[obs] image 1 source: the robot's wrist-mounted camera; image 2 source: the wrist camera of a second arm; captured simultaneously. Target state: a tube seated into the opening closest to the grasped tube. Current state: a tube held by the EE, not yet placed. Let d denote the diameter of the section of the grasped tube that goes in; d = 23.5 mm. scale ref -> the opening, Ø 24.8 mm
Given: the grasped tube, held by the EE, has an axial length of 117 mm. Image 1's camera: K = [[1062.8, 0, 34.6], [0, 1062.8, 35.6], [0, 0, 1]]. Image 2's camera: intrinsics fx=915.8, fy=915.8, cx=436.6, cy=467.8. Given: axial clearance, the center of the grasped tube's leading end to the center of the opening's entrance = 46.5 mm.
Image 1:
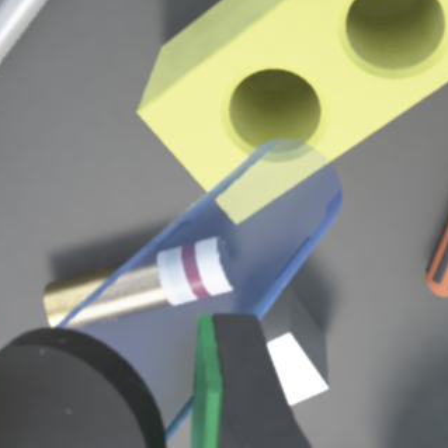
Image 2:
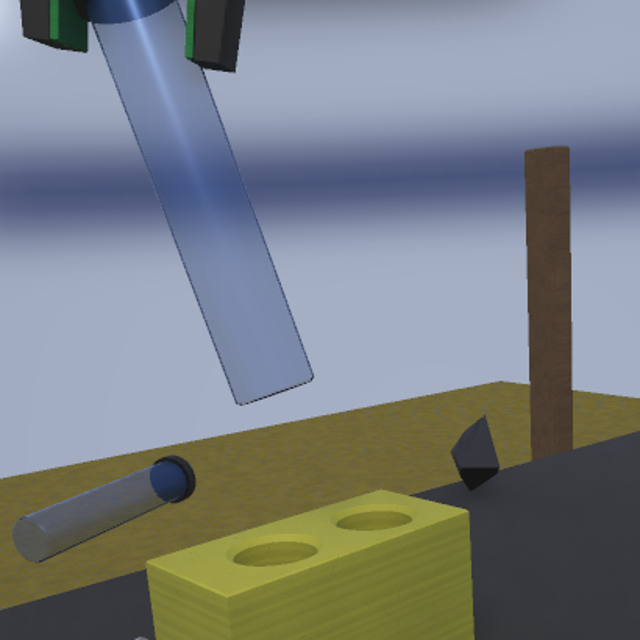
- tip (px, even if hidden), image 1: (291, 187)
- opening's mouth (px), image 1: (274, 113)
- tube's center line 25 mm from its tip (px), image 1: (258, 223)
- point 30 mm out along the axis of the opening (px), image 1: (272, 158)
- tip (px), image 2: (276, 393)
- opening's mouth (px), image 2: (275, 549)
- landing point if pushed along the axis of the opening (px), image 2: (290, 547)
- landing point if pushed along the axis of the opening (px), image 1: (292, 113)

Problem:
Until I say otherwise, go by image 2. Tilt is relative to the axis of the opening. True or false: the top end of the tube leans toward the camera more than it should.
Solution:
False

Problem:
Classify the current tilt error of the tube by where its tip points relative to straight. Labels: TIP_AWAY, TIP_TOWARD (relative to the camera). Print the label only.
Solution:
TIP_TOWARD
